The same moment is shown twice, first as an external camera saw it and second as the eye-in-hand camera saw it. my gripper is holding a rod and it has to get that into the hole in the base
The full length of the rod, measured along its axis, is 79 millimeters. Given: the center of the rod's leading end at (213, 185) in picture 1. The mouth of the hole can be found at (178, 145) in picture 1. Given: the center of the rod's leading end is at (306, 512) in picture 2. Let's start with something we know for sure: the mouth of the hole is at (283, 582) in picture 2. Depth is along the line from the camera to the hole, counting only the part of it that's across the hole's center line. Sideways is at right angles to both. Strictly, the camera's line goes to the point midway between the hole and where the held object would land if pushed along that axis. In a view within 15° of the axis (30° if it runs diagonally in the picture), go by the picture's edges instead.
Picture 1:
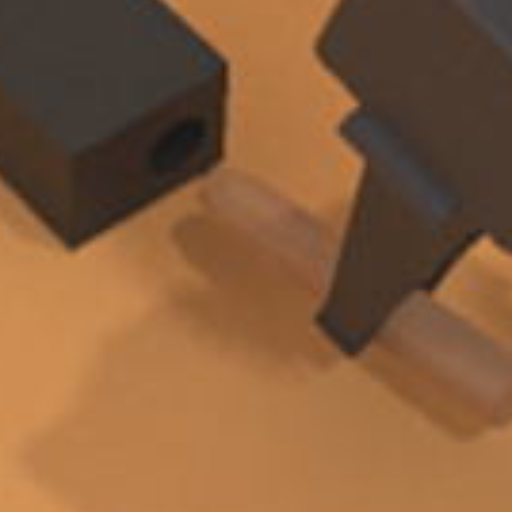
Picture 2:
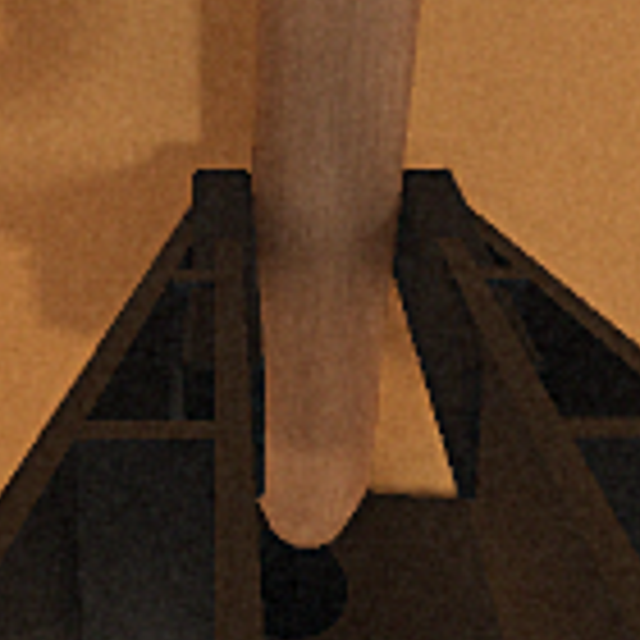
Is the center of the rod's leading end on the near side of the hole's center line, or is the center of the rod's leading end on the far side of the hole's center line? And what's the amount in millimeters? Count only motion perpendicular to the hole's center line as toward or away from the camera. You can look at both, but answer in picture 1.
near side, 0.2 mm
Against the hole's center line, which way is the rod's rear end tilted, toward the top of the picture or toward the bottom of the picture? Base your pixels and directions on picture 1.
up
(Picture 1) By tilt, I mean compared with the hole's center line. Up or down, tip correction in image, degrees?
Up 7.9°
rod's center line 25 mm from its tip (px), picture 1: (304, 249)
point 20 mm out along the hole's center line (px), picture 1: (240, 206)
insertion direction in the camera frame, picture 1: [-0.58, -0.62, 0.53]
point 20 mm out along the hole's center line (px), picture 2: (308, 467)
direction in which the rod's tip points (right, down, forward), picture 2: [0.00, 0.78, 0.62]
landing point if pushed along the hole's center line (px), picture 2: (291, 581)
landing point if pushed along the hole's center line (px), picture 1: (174, 148)
